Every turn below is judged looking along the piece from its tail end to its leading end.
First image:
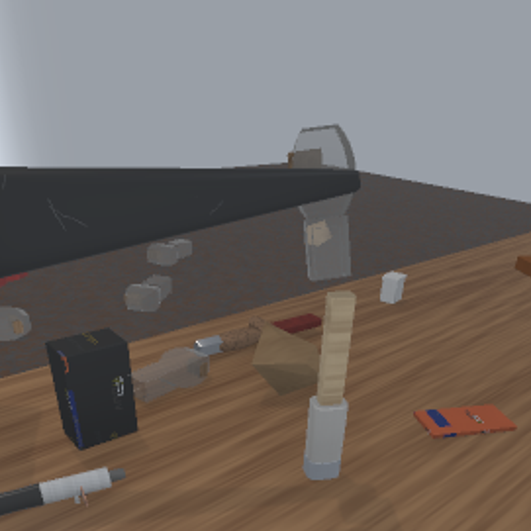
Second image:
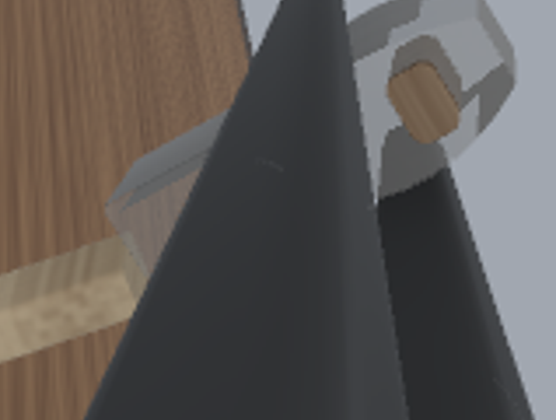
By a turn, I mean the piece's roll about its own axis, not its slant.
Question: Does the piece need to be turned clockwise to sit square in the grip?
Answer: No

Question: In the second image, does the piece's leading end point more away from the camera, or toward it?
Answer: Away

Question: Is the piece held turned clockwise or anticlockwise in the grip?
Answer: Clockwise
